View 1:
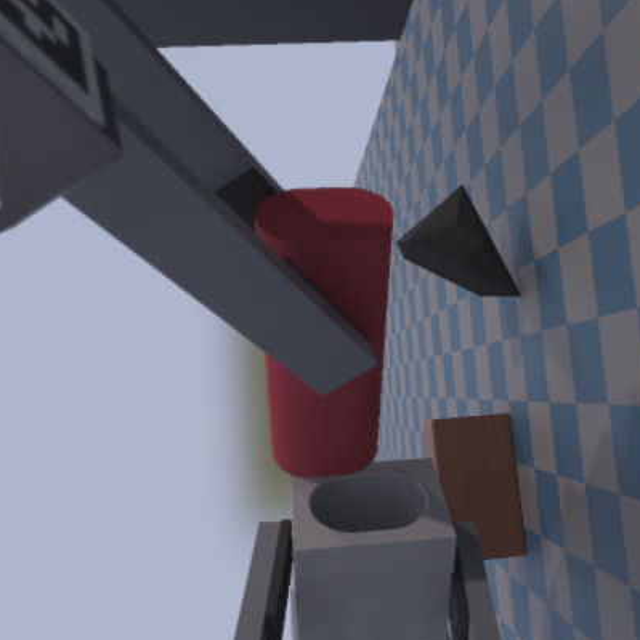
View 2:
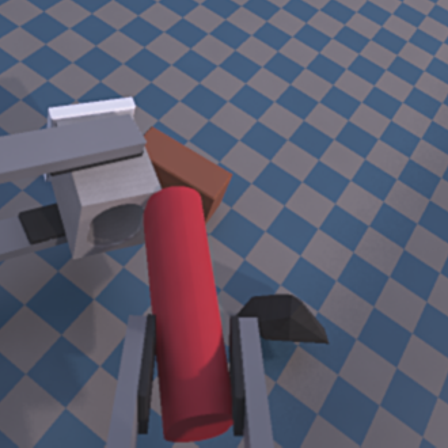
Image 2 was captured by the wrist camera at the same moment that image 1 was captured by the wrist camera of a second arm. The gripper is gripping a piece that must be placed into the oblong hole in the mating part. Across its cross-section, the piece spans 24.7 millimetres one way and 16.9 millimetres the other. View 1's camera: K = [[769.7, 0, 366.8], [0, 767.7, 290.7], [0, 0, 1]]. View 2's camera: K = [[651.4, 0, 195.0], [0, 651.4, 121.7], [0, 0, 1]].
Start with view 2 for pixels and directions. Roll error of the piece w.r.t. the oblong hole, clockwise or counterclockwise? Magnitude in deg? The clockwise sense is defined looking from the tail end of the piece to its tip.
1 degree clockwise
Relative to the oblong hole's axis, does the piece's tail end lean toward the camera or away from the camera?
toward
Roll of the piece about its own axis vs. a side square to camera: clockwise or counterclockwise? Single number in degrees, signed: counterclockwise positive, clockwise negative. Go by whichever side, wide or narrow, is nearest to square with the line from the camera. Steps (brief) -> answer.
Across its tip, its midline runs from [145, 208] to [197, 208]
Square to the camera, that would run from [144, 212] to [197, 204]
So it's rolled about 16° clockwise
Answer: -16
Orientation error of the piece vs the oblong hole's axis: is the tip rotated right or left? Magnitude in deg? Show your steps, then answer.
Tip at [171, 208]
50 mm back along its center line: [191, 366]
If it were straight, that would be at [230, 360]
The difference has a component of 39.4 px left
At about 3.69 px/mm, that's 39.4 / 3.69 = 10.7 mm
Its tail end leans asin(10.7 / 50) = 12° that way, so its tip points right
Answer: 12 degrees right
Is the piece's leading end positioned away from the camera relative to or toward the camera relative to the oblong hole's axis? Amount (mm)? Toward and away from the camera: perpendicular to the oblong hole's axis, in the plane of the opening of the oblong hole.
2.2 mm toward
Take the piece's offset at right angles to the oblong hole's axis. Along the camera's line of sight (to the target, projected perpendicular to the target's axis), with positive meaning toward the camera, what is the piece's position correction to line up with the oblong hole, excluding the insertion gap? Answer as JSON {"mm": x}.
{"mm": -2.2}
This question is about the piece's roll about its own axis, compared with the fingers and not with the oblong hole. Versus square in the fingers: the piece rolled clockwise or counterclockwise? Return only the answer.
clockwise
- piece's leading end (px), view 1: [325, 446]
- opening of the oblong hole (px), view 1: [368, 500]
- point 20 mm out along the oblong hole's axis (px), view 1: [370, 425]
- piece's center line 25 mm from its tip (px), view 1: [324, 372]
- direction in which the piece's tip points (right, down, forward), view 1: [-0.03, 0.76, 0.65]
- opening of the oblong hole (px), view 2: [115, 226]
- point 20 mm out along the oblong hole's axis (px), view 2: [134, 282]
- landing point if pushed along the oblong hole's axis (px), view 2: [169, 202]
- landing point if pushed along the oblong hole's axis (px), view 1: [325, 453]
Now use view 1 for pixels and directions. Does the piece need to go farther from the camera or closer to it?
Closer to the camera, by 15.7 mm.
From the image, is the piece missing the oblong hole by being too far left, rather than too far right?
Yes
